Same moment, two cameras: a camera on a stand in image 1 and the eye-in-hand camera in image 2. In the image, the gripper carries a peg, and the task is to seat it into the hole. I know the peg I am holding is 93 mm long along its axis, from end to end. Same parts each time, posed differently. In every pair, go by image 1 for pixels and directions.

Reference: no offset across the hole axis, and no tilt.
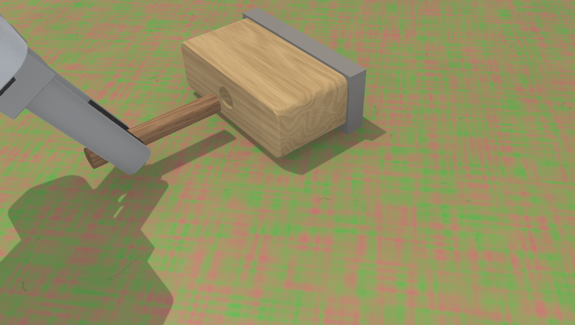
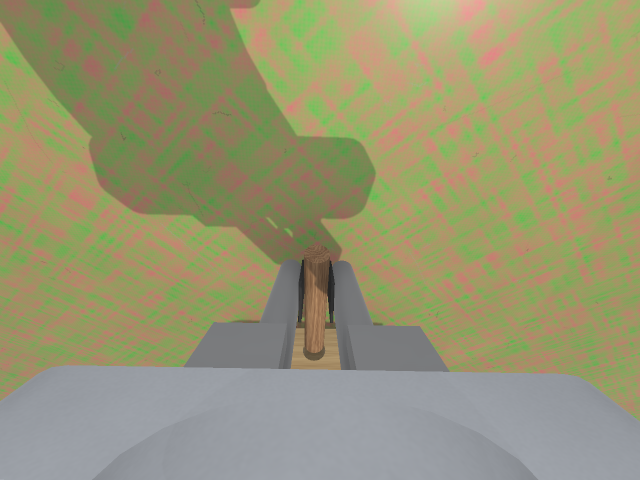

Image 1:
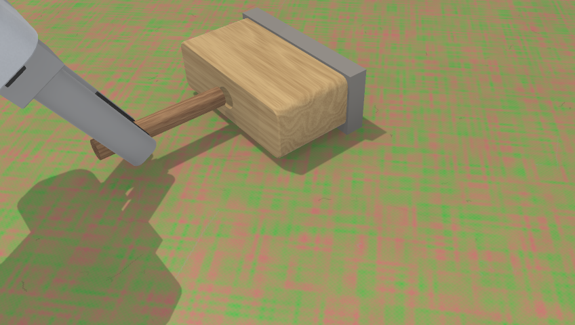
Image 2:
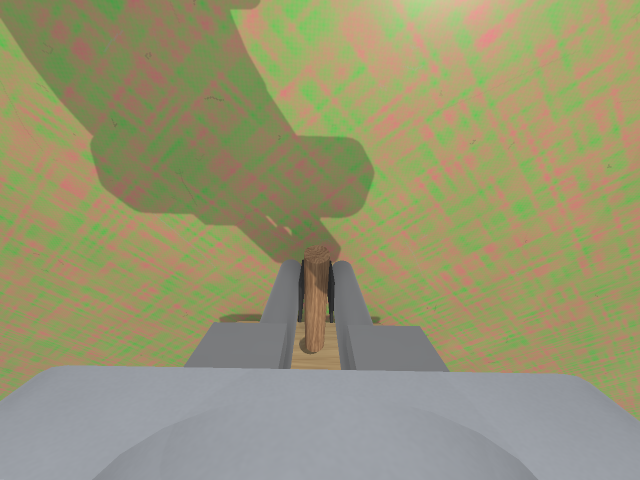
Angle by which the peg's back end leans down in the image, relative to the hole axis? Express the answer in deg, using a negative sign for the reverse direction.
0
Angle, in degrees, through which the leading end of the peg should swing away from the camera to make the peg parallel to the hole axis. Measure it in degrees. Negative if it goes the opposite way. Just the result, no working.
0

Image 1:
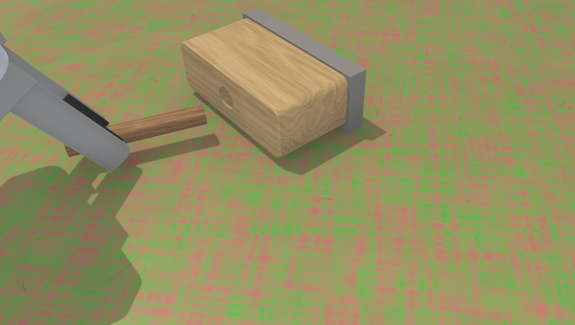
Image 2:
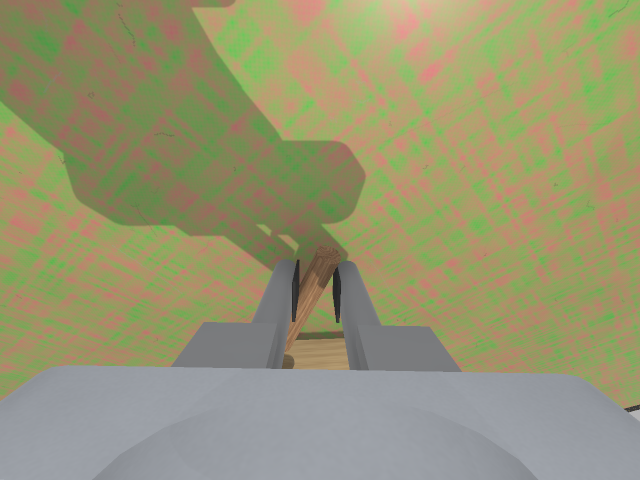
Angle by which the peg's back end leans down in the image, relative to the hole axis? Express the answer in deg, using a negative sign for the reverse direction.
-11
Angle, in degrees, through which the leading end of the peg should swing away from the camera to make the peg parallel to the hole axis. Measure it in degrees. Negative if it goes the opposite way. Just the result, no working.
+15

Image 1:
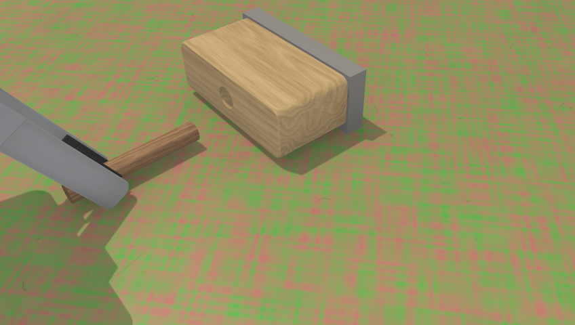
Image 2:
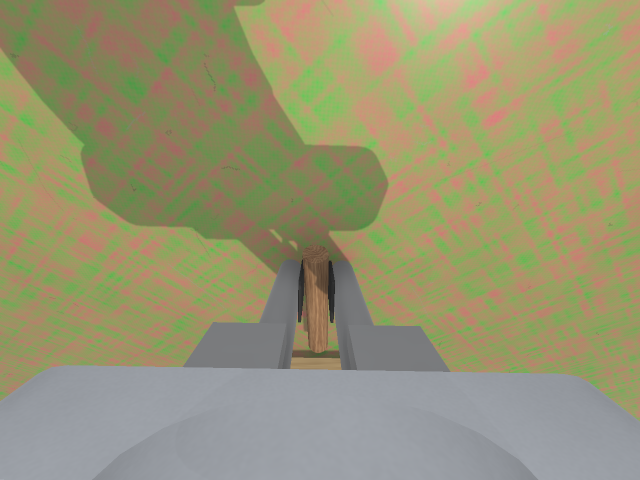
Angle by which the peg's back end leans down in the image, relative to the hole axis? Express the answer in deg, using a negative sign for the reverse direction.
+1
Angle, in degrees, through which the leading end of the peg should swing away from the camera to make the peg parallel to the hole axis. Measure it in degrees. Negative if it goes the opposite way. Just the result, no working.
-2
